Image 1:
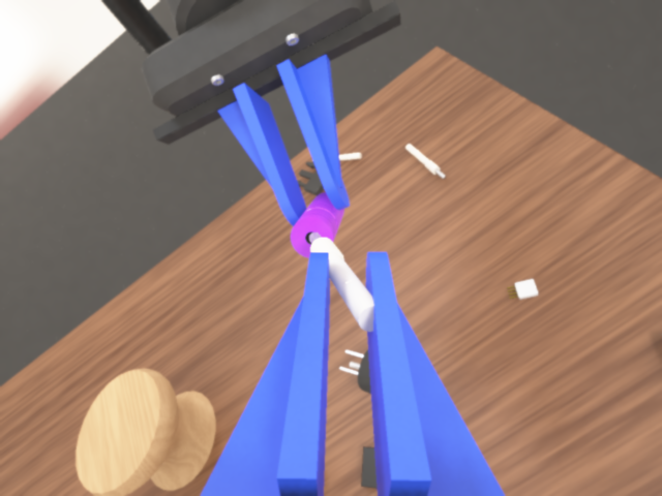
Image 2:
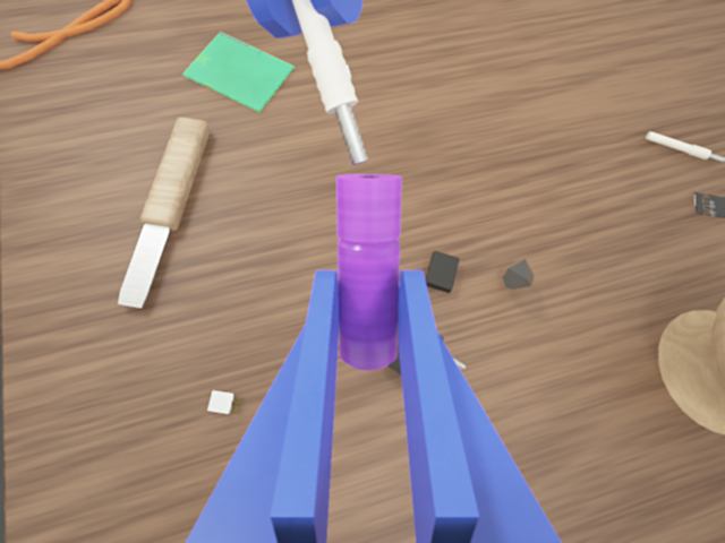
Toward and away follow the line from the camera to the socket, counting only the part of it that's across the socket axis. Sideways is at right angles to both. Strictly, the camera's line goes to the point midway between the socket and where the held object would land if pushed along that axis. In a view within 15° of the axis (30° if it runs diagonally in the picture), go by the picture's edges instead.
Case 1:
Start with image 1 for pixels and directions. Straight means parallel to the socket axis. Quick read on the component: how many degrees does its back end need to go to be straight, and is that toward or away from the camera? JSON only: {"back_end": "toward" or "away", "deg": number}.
{"back_end": "away", "deg": 10.3}

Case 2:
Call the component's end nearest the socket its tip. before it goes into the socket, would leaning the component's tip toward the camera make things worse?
no

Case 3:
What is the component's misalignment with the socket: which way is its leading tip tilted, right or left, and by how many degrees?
Left, 17.7 degrees

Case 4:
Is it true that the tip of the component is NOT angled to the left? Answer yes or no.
no

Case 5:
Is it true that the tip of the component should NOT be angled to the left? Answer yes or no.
yes

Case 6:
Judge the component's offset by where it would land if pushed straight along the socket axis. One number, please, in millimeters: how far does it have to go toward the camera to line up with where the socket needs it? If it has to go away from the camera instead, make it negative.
-2 mm

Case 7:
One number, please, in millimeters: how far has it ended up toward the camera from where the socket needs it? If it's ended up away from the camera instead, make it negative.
+2 mm

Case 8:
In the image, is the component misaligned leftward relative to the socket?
No

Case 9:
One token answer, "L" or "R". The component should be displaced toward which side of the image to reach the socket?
L
